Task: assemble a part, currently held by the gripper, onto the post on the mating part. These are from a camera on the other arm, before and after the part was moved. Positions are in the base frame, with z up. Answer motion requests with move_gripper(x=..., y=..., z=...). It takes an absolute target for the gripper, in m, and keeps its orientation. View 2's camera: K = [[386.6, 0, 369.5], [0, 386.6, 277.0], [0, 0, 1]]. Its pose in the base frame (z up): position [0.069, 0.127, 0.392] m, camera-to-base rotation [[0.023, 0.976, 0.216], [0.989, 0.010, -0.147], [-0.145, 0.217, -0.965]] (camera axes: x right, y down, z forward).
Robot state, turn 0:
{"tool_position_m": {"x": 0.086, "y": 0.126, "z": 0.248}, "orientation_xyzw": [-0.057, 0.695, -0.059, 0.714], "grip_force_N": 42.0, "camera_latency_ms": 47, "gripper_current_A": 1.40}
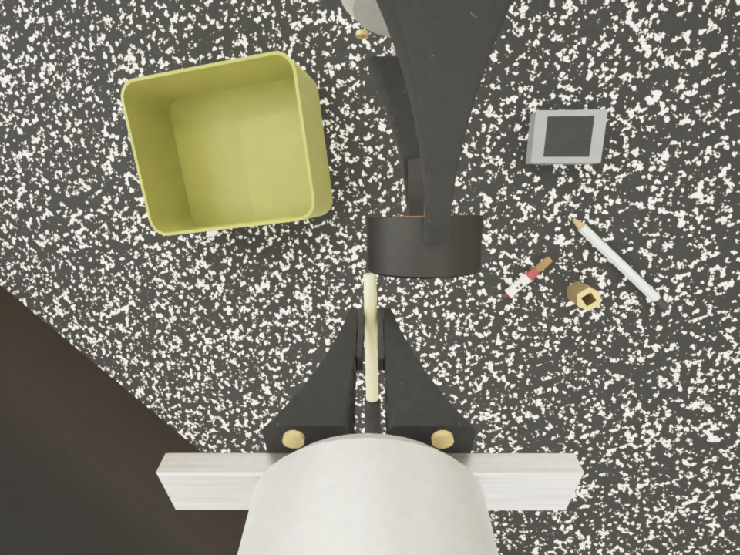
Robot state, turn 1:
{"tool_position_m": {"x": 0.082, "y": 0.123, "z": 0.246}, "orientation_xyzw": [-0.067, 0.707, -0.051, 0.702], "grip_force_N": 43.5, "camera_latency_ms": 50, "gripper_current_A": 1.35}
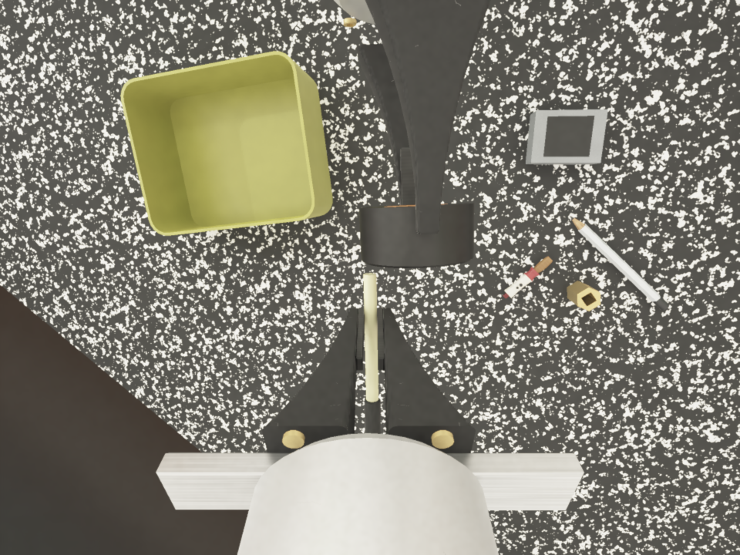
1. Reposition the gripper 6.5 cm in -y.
move_gripper(x=0.082, y=0.058, z=0.246)
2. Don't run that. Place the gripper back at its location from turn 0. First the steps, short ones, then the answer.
Now at {"x": 0.082, "y": 0.123, "z": 0.246}
Move by {"x": 0.004, "y": 0.003, "z": 0.002}
x: 0.082 + 0.004 = 0.086
y: 0.123 + 0.003 = 0.126
z: 0.246 + 0.002 = 0.248
Answer: move_gripper(x=0.086, y=0.126, z=0.248)
